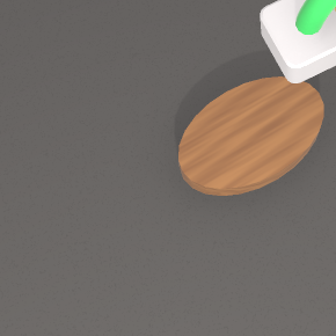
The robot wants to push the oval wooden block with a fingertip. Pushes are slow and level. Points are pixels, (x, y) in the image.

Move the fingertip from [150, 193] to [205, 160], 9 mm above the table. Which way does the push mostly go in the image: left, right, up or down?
right

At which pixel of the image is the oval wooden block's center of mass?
[251, 135]

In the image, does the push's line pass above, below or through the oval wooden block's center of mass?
Through it

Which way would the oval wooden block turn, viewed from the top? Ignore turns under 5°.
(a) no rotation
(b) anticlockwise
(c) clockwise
a
